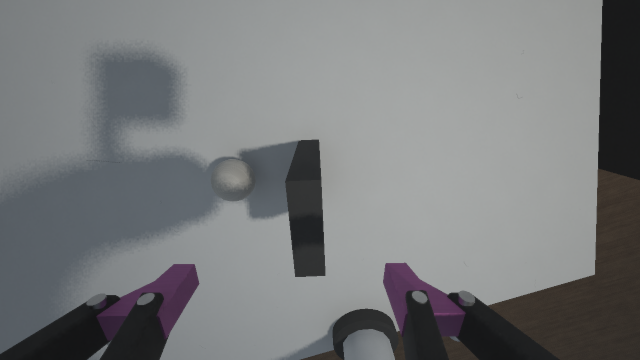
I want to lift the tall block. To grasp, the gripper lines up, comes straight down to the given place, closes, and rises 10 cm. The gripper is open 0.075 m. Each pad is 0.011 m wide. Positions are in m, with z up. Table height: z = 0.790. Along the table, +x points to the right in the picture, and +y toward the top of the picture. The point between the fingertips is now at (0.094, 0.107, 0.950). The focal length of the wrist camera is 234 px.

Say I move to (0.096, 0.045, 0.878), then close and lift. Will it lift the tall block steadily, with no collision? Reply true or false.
false

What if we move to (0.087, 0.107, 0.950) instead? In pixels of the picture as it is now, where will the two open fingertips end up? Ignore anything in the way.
(179, 274) and (366, 273)

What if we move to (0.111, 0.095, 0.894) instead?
(268, 224) and (384, 223)
